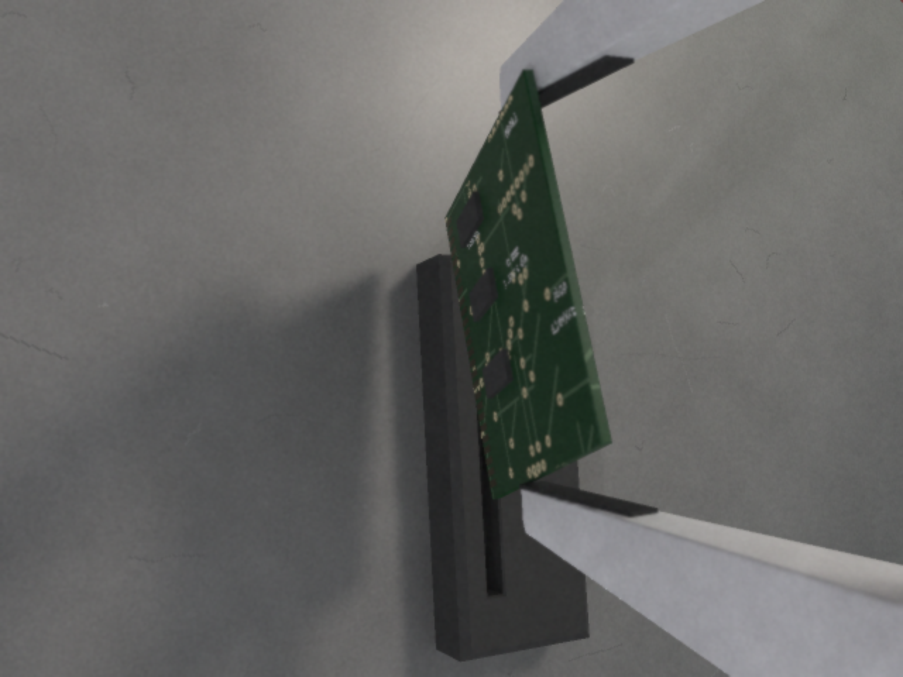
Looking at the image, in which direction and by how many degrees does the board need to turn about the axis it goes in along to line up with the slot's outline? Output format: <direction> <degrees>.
clockwise 1.9
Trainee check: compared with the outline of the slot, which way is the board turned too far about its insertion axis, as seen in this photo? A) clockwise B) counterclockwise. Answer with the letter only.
B
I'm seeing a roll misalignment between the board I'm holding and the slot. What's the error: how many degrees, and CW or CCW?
1.9° CCW
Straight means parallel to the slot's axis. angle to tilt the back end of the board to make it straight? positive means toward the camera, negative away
-10.3°
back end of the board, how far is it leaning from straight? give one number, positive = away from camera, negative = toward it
-10.3°
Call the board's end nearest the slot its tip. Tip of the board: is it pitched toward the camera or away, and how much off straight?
Away, 10.3°
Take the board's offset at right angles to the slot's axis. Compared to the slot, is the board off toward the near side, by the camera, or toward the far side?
Toward the near side, 5.7 mm.
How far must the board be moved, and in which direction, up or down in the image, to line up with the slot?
18.4 mm down
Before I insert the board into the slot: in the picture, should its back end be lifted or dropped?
Dropped
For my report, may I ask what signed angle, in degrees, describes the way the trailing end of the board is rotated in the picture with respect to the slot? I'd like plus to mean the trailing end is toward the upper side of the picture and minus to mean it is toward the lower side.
+12.5°
